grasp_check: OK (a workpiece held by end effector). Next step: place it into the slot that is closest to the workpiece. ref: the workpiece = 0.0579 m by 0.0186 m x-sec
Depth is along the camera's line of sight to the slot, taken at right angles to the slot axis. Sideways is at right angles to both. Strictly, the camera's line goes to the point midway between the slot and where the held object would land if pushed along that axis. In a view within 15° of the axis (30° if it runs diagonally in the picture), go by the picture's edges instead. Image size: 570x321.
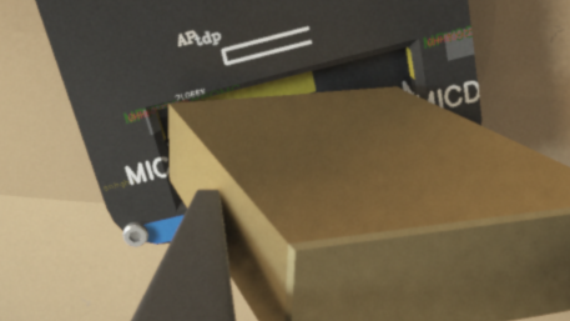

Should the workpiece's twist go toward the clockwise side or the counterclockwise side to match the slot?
counterclockwise

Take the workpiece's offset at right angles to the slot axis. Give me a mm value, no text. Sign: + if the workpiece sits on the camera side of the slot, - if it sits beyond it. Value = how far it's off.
3.4

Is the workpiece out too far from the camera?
No

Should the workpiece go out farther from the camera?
Yes

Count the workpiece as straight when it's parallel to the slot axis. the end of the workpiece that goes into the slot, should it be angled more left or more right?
right

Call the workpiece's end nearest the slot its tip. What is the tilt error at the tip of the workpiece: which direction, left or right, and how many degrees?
Left, 14.4°

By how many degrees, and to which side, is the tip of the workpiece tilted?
14.4° to the left

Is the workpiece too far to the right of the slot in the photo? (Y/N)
N

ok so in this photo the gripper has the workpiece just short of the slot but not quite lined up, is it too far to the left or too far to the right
too far to the left

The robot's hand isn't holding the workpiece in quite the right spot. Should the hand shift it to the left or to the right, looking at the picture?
It should shift it to the right.
